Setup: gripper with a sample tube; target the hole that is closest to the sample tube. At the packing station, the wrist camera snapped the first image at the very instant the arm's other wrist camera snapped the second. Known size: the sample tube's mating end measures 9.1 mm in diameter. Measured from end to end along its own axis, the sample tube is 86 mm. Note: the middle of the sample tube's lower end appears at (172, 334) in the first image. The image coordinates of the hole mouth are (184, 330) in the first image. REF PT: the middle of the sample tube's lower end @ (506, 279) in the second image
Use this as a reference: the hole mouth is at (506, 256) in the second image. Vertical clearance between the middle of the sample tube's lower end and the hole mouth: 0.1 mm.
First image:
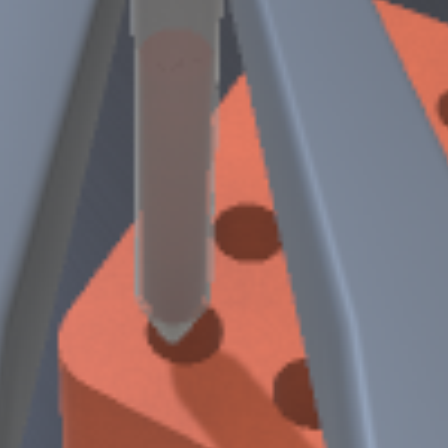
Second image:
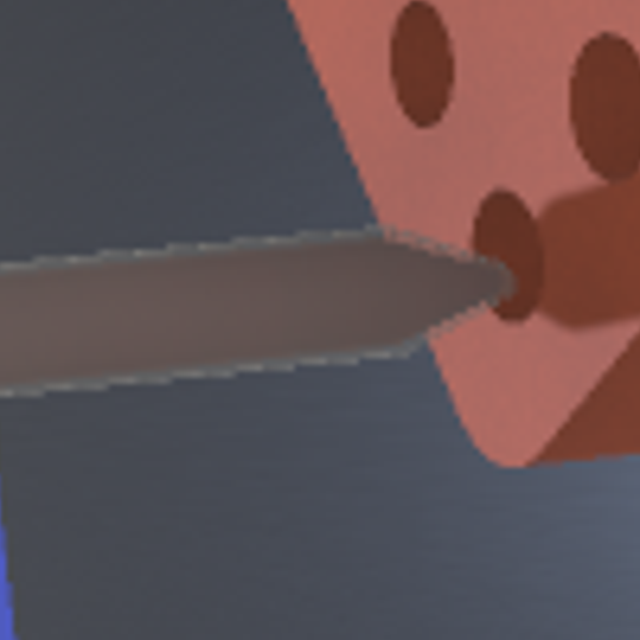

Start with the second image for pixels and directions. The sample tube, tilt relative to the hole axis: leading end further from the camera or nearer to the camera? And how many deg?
0 degrees

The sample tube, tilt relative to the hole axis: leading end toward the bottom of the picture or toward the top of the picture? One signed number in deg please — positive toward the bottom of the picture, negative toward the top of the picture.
0
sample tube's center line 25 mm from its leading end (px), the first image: (174, 197)
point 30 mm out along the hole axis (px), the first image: (188, 163)
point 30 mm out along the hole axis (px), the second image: (91, 297)
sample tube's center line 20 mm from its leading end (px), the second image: (231, 307)
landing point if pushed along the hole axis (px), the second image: (508, 279)
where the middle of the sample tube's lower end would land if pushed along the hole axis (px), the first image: (172, 335)

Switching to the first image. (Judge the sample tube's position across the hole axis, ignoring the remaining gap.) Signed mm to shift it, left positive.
-1.5 mm

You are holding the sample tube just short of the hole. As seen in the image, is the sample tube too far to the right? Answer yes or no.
No
